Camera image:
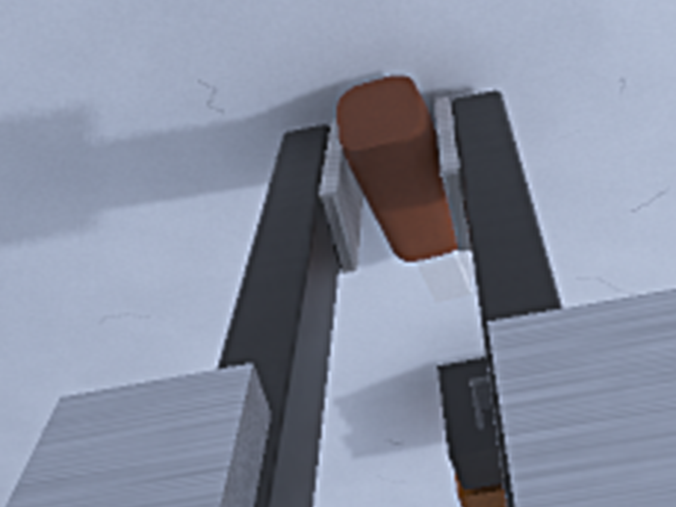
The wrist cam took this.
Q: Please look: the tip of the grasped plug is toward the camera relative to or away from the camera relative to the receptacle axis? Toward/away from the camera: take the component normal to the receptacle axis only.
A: away

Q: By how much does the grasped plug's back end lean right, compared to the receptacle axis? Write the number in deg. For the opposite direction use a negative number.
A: -3.5

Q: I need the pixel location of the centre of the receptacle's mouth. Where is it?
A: (489, 400)

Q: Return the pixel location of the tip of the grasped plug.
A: (450, 273)

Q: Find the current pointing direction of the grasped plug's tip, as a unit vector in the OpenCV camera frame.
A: [0.29, 0.66, 0.70]

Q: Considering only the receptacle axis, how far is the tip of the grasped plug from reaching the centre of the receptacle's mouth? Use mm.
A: 44.3 mm

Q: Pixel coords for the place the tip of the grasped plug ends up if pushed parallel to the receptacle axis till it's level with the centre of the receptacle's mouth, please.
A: (488, 388)

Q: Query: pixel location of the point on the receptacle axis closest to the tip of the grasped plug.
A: (451, 287)
